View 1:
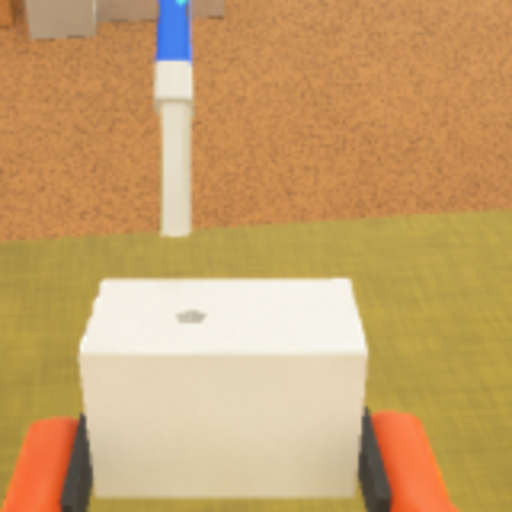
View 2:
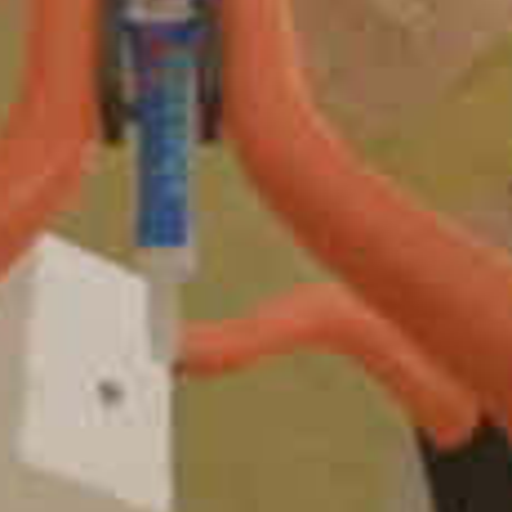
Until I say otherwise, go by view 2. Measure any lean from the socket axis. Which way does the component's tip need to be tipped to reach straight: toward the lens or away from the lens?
Toward the lens, by 21°.

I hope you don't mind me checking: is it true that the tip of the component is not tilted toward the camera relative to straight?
Yes

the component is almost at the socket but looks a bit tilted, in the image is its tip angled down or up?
its tip is angled down.

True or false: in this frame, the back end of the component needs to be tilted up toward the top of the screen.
False

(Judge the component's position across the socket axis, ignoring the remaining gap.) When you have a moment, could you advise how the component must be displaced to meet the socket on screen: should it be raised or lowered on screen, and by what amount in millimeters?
Raised, 1.1 mm

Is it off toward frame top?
No

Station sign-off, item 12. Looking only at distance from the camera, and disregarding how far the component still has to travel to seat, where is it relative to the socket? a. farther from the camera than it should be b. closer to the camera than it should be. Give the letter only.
b

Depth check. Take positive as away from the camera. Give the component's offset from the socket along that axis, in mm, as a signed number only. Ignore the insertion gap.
-1.1
